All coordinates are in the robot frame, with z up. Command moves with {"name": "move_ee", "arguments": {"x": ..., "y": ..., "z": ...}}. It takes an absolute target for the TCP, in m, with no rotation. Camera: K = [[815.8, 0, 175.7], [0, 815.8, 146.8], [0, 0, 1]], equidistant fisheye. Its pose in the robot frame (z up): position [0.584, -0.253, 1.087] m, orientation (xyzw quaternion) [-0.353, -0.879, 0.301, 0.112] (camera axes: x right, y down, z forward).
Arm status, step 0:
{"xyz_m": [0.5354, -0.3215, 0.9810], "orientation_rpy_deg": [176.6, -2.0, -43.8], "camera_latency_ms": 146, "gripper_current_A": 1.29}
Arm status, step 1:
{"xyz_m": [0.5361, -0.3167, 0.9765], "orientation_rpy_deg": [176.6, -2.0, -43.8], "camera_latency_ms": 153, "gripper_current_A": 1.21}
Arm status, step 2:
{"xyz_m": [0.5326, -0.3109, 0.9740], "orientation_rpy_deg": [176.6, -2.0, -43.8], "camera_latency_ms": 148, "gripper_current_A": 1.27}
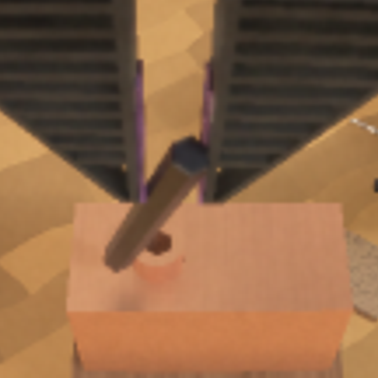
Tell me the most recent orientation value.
[176.6, -2.0, -43.8]
